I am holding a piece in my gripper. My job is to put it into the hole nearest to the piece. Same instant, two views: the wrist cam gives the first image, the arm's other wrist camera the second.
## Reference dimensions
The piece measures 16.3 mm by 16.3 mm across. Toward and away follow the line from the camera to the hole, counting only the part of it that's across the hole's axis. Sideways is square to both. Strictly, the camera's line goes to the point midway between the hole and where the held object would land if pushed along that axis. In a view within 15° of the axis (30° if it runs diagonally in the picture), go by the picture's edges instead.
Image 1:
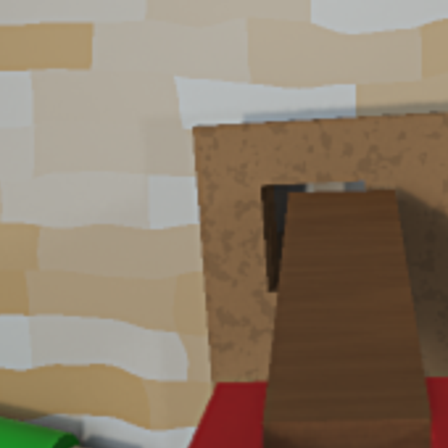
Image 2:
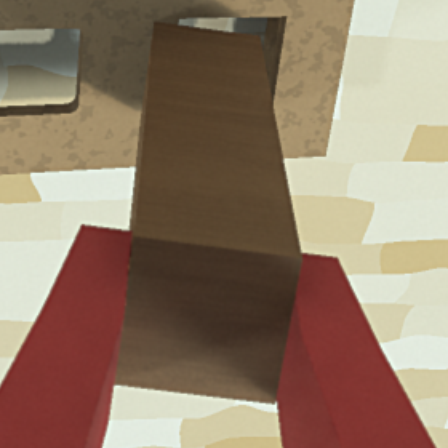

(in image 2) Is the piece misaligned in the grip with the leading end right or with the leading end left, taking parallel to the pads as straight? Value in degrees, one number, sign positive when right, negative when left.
0
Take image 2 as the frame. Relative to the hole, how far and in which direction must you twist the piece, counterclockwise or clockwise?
Twist it 4° counterclockwise.
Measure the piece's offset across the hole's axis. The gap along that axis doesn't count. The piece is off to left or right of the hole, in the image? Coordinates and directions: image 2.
Left
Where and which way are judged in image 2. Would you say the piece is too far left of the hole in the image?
Yes
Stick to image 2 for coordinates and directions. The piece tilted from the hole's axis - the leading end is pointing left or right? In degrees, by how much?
right, 7°
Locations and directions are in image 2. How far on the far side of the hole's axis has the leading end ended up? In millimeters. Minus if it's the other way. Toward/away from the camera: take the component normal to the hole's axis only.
-2.9
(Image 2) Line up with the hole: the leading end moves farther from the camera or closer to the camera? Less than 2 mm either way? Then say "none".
farther
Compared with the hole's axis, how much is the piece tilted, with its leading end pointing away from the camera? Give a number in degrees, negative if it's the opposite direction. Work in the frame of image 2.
18
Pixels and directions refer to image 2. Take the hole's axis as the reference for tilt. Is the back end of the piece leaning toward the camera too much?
Yes
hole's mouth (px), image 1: (315, 237)
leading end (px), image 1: (343, 241)
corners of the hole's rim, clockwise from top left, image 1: (260, 185), (365, 180), (371, 290), (267, 292)
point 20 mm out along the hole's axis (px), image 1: (276, 255)
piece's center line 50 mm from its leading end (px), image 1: (346, 379)
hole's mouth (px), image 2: (227, 66)
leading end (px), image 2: (199, 78)
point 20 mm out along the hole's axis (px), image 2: (263, 135)
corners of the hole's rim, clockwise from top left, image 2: (179, 18), (287, 16), (272, 110), (168, 115)
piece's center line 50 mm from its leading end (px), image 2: (203, 211)
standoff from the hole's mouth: 3.9 mm
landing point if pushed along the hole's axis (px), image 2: (193, 66)
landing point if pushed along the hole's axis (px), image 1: (349, 237)
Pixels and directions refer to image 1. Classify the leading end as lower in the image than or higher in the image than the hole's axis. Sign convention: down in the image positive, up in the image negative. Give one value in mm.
2.4
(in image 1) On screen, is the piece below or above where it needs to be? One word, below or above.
below
